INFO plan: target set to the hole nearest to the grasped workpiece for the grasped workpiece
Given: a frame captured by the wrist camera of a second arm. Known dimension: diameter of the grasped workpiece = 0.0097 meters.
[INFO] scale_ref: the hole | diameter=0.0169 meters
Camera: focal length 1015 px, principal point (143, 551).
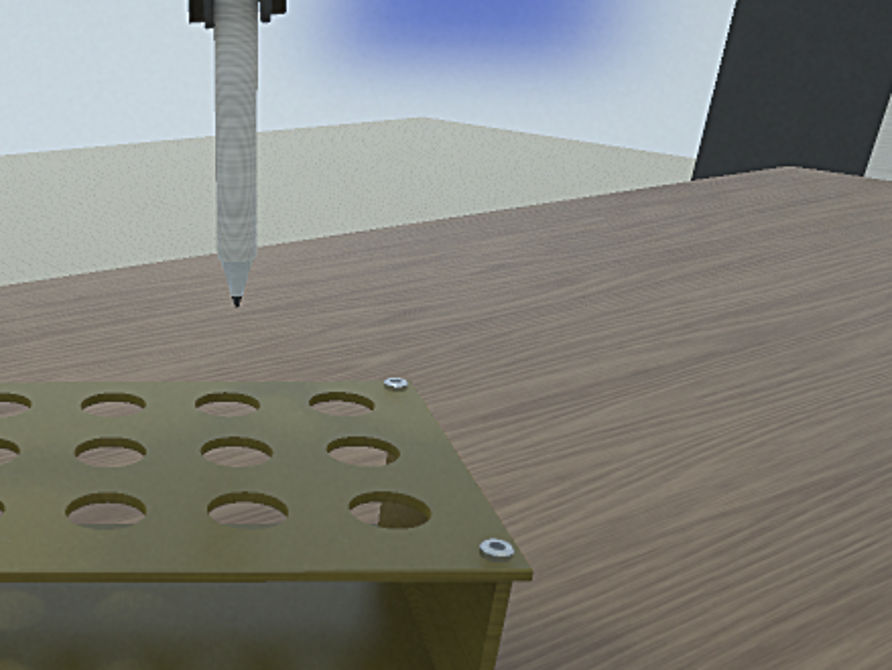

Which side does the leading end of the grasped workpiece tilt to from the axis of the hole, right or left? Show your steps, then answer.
Leading end at (237, 307)
50 mm back along its center line: (236, 90)
If it were straight, that would be at (246, 89)
The difference has a component of 10.3 px left
At about 4.44 px/mm, that's 10.3 / 4.44 = 2.3 mm
Its rear end leans asin(2.3 / 50) = 3° that way, so its leading end points right
=> Right
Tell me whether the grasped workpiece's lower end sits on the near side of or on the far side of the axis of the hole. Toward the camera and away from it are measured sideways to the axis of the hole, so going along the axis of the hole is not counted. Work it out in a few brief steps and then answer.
Leading end at (237, 307), hole at (227, 404)
Gap along the axis ≈ 23.2 mm
Pushed straight in, it lands at (233, 394)
Its miss has a component of 9.8 px to the far side
Scale that way ≈ 1.42 px/mm
Offset = 9.8 / 1.42 = 6.9 mm
=> Far side
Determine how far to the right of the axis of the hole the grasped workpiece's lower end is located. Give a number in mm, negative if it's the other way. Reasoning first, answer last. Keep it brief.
Leading end at (237, 307), hole at (227, 404)
Gap along the axis ≈ 23.2 mm
Pushed straight in, it lands at (233, 394)
Its miss has a component of 5.4 px right
Scale that way ≈ 3.87 px/mm
Offset = 5.4 / 3.87 = 1.4 mm
=> +1.4
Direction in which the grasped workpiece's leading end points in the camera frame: [0.05, 0.86, 0.51]
